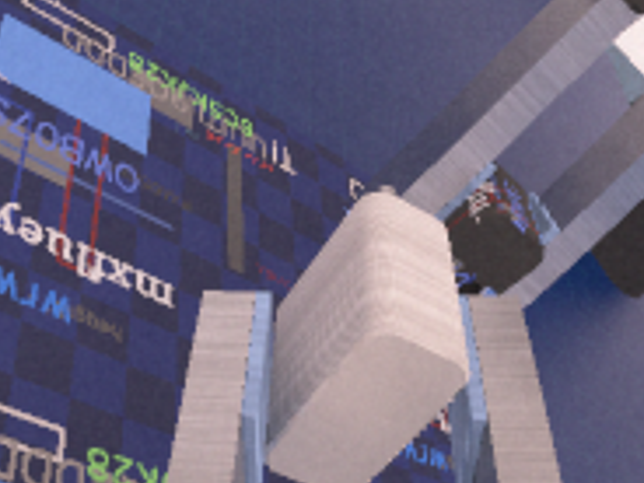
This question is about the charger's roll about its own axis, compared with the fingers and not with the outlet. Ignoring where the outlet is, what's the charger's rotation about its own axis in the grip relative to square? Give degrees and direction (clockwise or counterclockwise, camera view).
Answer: 30° clockwise
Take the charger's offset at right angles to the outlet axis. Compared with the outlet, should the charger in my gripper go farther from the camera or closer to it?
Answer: It should go farther from the camera.
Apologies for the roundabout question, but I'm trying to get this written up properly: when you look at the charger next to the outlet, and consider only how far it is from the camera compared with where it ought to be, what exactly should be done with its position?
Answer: Move it farther from the camera
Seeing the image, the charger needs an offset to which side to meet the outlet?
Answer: The right
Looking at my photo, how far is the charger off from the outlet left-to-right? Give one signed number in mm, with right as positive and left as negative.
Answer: -14.4 mm
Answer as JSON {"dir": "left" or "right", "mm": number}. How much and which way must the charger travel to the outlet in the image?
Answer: {"dir": "right", "mm": 14.4}
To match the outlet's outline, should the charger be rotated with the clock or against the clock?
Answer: with
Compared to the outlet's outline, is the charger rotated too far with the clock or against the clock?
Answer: against
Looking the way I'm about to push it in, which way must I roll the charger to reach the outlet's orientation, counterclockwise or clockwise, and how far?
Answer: Clockwise, 13°.
